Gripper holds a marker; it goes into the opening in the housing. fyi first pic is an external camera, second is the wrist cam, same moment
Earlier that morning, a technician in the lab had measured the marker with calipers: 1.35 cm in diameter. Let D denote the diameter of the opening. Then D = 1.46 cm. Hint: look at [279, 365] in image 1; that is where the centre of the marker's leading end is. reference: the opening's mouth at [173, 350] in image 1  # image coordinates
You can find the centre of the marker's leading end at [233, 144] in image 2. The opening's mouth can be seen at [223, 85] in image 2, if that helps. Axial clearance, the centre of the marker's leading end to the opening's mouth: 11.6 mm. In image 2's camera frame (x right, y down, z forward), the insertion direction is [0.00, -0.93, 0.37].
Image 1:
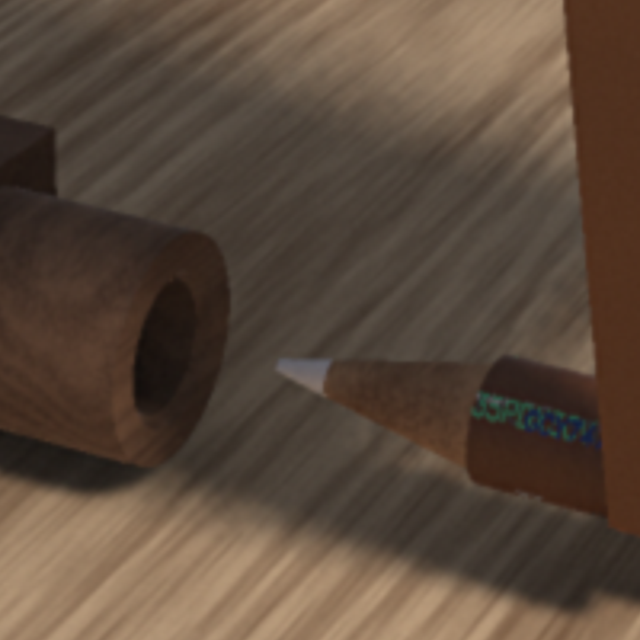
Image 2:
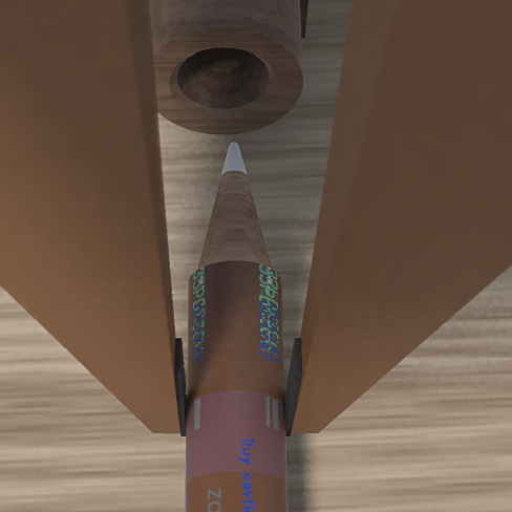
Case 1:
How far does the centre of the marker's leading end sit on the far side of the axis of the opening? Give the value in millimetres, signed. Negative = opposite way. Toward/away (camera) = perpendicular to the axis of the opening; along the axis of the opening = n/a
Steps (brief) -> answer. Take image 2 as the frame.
Image 2: leading end at [233, 144], opening at [223, 85]
Image 1: leading end at [279, 365], opening at [173, 350]
Let g be the gap along the axis, d the offset away from image 2's camera, and s the offset to the right in image 2
s ≈ 1.6 mm
In image 2 it looks 8.7 mm out along the axis: 0.77 g + 0.64 d = 8.7
In image 1 it looks -1.2 mm across the axis (down is positive): 0.86 d - 0.51 s = -1.2
Solving: g = 11.7 mm, d = -0.4 mm
Answer: -0.4
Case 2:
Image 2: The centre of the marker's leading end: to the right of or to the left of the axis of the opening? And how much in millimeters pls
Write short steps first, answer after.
Leading end at [233, 144], opening at [223, 85]
Gap along the axis ≈ 11.6 mm
Pushed straight in, it lands at [233, 83]
Its miss has a component of 10.2 px right
Scale that way ≈ 6.36 px/mm
Offset = 10.2 / 6.36 = 1.6 mm
Answer: 1.6 mm right
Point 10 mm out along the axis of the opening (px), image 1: [259, 371]
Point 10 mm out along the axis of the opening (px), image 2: [223, 138]
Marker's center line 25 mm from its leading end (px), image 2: [234, 289]
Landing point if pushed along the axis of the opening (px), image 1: [180, 340]
